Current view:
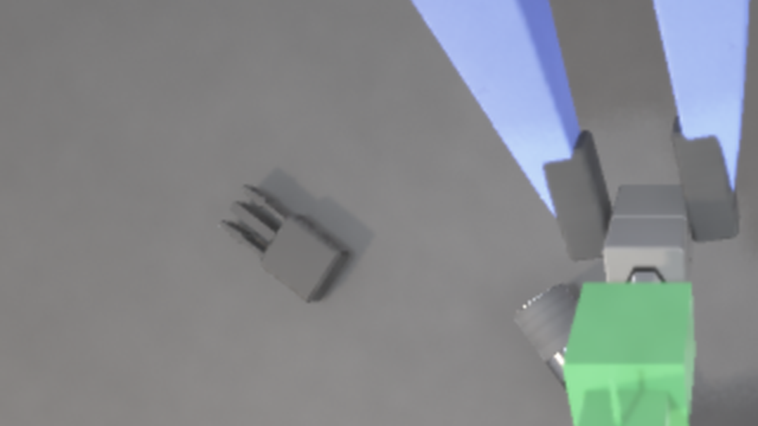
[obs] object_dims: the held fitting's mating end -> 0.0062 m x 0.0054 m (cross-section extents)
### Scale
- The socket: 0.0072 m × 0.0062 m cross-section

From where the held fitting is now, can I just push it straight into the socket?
Yes. It's lined up and straight, so slide it straight in.
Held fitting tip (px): (646, 286)
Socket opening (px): (646, 283)
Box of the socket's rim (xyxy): [626, 266, 666, 300]
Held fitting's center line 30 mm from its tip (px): (628, 395)
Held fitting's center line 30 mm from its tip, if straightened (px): (628, 395)
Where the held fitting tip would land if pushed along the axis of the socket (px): (646, 285)
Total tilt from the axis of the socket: 0°
